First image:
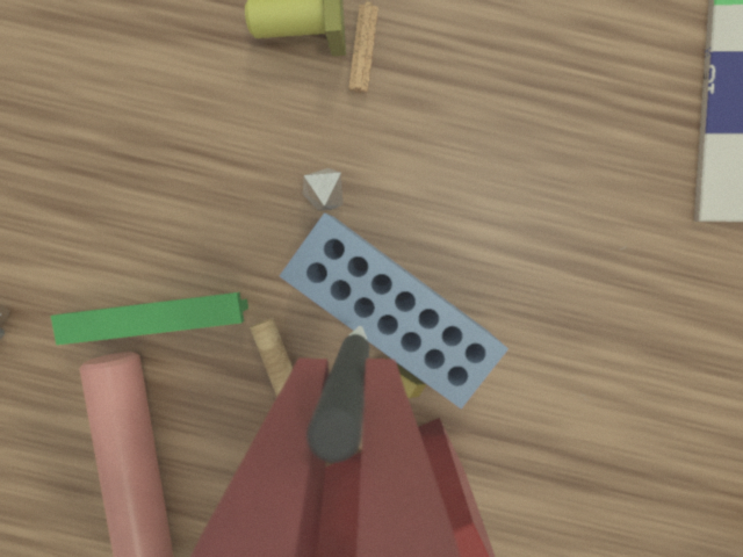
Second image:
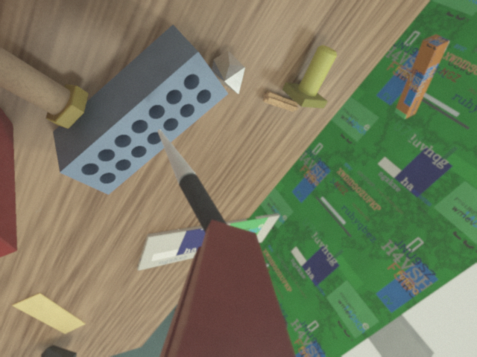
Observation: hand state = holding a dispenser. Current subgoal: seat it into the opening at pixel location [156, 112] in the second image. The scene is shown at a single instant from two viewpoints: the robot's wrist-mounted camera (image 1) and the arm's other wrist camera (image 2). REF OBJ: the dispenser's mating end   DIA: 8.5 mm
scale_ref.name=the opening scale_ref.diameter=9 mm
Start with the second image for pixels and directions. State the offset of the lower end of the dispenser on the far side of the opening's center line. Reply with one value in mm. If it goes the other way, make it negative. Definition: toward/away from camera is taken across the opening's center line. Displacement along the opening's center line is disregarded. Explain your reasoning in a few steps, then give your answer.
Tip at [159, 130], opening at [156, 112]
Gap along the axis ≈ 19.3 mm
Pushed straight in, it lands at [148, 109]
Its miss has a component of 5.6 px closer to the camera
Scale that way ≈ 1.59 px/mm
Offset = 5.6 / 1.59 = 3.5 mm
Final answer: -3.5
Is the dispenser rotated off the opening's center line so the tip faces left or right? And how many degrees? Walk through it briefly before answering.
Tip at [159, 130]
50 mm back along its center line: [201, 203]
If it were straight, that would be at [198, 203]
The difference has a component of 2.9 px right
At about 2.54 px/mm, that's 2.9 / 2.54 = 1.1 mm
Its rear end leans asin(1.1 / 50) = 1° that way, so its tip points left
Final answer: left, 1 degree
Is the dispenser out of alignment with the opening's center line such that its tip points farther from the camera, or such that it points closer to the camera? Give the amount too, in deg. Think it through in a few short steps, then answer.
If it were straight, the dispenser would be seen about 39° from end-on
It's seen about 41° from end-on
Its rear end leans 41 - 39 = 2° farther from the camera, so its tip points closer to the camera
Final answer: closer, 2 degrees
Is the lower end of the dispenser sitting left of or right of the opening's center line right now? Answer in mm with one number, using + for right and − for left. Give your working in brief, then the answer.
Tip at [159, 130], opening at [156, 112]
Gap along the axis ≈ 19.3 mm
Pushed straight in, it lands at [148, 109]
Its miss has a component of 6.7 px left
Scale that way ≈ 1.87 px/mm
Offset = 6.7 / 1.87 = 3.6 mm
Final answer: -3.6
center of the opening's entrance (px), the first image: [364, 307]
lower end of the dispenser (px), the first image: [360, 328]
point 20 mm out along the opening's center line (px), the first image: [362, 315]
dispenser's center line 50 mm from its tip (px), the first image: [353, 358]
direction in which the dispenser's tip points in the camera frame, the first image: [0.02, -0.06, 1.00]
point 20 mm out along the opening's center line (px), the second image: [168, 133]
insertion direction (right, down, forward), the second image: [-0.47, -0.67, 0.58]
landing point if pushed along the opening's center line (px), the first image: [362, 319]
